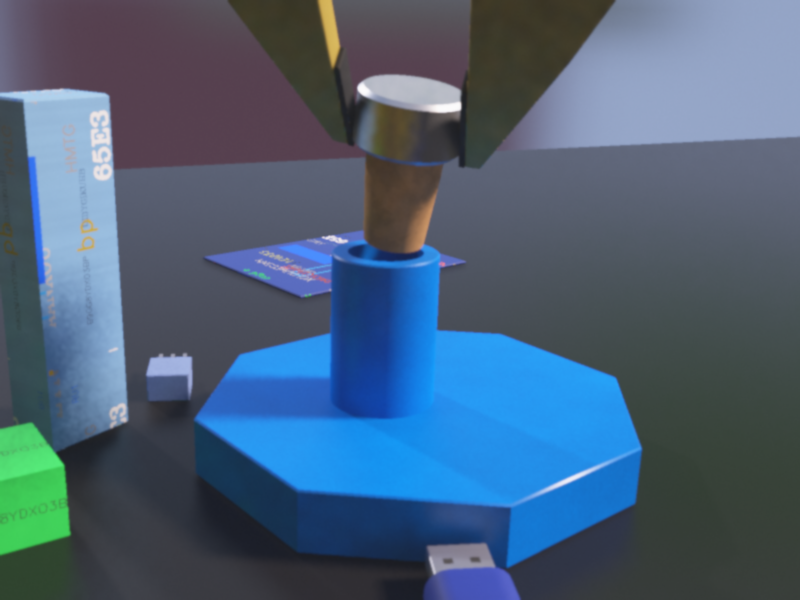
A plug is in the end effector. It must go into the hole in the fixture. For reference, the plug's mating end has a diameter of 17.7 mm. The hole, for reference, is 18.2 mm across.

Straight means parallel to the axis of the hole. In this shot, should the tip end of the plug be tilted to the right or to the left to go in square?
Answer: It should be tilted to the right.
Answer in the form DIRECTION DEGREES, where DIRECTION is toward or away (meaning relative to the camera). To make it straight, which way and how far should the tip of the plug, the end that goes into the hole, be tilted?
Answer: toward 10
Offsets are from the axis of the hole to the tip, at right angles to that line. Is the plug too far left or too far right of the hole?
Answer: right
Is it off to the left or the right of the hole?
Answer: right
